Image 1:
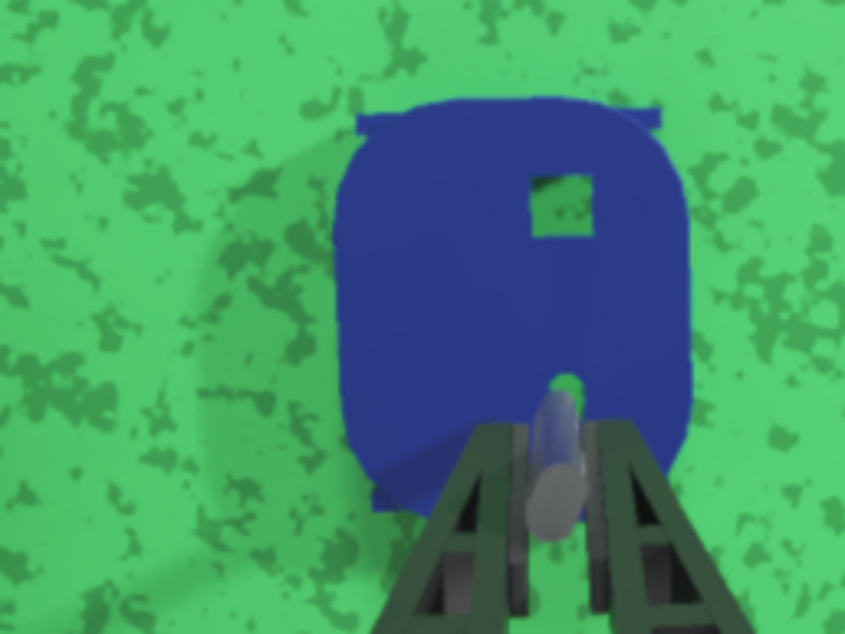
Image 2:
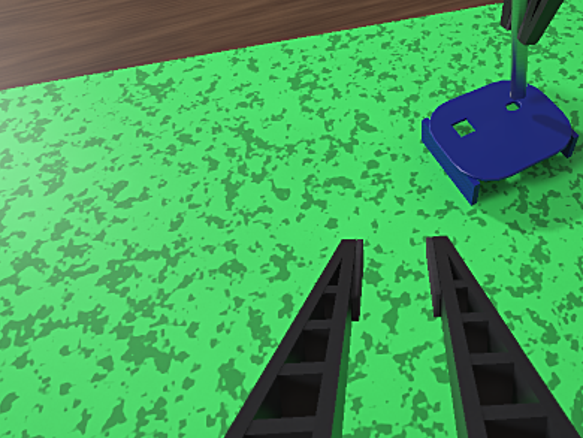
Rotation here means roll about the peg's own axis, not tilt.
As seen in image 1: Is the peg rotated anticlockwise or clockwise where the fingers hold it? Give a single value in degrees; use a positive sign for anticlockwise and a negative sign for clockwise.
-23
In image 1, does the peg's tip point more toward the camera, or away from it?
away
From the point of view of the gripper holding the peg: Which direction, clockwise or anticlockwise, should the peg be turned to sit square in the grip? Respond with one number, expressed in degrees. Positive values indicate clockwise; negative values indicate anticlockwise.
-23
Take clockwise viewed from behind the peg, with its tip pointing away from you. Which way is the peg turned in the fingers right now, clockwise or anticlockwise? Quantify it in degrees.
clockwise, 23°
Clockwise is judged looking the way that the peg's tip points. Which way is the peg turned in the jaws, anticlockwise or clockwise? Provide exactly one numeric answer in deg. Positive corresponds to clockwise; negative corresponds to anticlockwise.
+23
